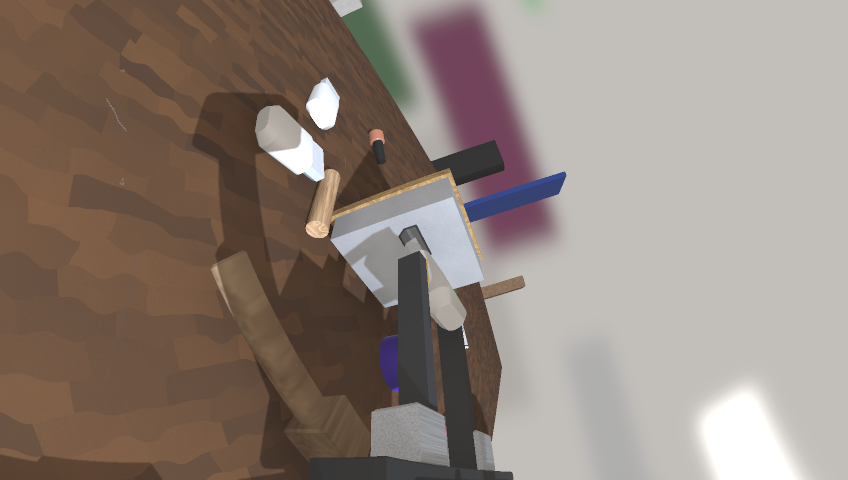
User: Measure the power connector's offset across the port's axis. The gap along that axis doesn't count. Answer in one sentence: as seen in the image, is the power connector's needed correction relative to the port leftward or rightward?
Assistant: Its needed correction is leftward.
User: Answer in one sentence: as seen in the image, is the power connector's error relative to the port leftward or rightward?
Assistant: Its error is rightward.
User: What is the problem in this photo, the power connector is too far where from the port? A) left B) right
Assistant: B
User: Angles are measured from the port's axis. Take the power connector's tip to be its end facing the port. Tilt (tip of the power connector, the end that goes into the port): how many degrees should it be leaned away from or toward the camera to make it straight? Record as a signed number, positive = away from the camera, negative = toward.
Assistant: -11.4°
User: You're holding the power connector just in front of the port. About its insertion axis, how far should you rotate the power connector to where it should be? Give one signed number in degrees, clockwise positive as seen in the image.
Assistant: +6.7°
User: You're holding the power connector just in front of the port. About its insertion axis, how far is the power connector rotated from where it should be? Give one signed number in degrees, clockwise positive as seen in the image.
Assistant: -6.7°
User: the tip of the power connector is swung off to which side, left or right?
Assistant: left
